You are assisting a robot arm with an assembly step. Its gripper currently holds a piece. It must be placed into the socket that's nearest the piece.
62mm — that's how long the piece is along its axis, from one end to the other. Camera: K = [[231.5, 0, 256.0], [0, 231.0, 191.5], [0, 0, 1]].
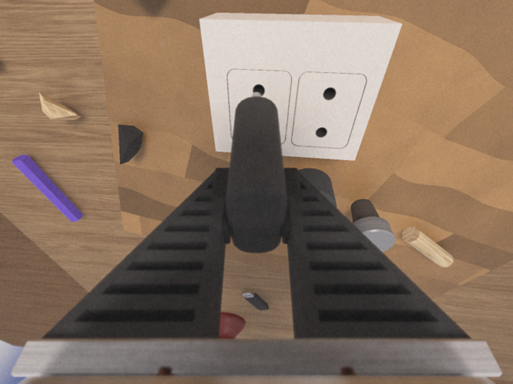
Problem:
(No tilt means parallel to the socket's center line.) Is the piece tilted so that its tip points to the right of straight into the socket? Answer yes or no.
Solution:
no

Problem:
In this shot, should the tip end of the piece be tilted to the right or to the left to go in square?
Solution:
It should be tilted to the right.

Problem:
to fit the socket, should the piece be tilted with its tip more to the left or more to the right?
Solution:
right

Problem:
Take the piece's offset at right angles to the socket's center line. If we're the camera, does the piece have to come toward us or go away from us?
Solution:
toward us

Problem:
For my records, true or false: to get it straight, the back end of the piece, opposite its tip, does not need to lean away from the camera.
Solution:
True
